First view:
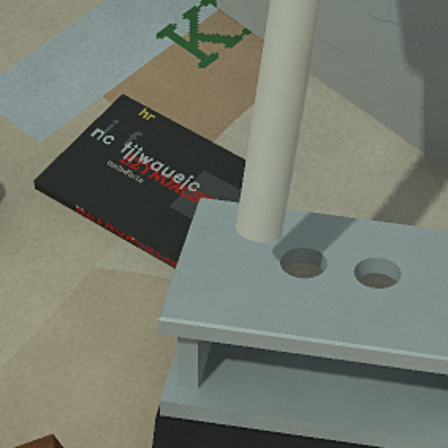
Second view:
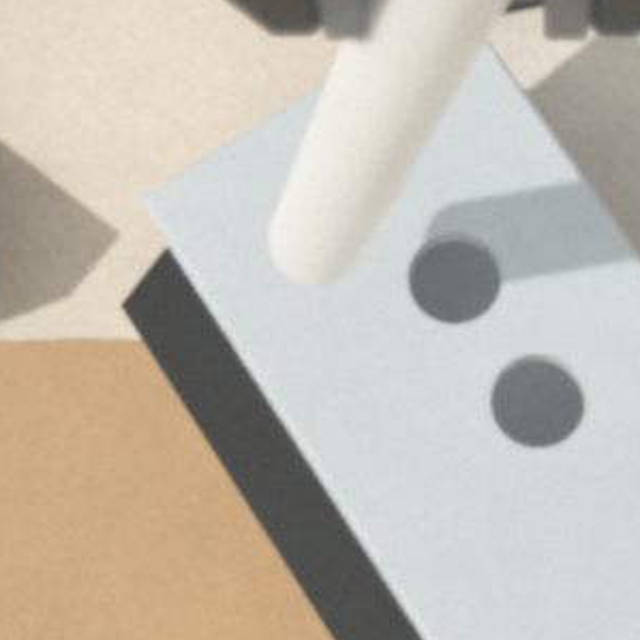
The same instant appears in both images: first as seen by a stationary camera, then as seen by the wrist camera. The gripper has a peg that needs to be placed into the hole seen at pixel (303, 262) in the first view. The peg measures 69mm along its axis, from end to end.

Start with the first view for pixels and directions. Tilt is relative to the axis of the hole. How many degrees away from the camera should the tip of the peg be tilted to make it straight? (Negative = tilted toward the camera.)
8°
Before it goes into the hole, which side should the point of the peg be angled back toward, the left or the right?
It should be angled back toward the right.
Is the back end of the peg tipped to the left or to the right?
right
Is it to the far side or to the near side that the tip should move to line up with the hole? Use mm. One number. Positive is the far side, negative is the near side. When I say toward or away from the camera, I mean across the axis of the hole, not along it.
6.8
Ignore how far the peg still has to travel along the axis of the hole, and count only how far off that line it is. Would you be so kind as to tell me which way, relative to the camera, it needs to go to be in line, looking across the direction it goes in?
Away from the camera
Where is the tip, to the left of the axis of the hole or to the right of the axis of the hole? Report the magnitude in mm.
6.5 mm left
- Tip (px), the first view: [259, 229]
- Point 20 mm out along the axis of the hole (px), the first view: [308, 154]
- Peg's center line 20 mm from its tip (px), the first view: [279, 104]
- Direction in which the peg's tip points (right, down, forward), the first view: [-0.16, 0.83, 0.53]
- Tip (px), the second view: [317, 239]
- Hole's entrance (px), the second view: [454, 277]
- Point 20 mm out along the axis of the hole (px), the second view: [450, 216]
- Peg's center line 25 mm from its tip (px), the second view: [361, 146]
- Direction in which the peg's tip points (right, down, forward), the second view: [-0.17, 0.26, 0.95]
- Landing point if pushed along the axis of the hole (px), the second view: [327, 274]
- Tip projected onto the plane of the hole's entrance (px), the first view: [257, 291]
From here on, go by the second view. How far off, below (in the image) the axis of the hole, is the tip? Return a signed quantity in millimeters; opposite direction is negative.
-0.3
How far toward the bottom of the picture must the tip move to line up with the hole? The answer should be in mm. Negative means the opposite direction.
0.3
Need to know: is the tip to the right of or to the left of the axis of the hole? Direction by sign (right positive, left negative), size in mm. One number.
-9.4
